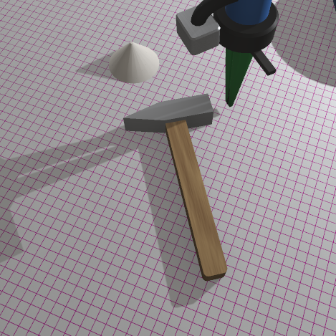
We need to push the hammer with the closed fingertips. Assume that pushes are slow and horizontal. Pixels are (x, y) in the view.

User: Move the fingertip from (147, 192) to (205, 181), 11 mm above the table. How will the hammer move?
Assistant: It slides, and turns counterclockwise by about 20° (seen from above).
